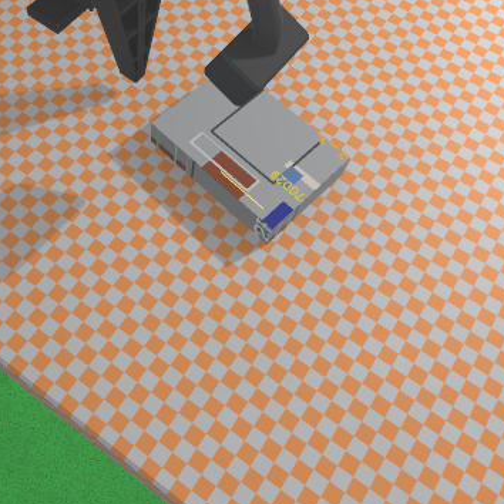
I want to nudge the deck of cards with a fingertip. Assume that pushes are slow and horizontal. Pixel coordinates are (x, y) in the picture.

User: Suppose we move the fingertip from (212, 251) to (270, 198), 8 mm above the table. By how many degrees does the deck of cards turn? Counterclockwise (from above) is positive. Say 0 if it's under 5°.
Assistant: 21
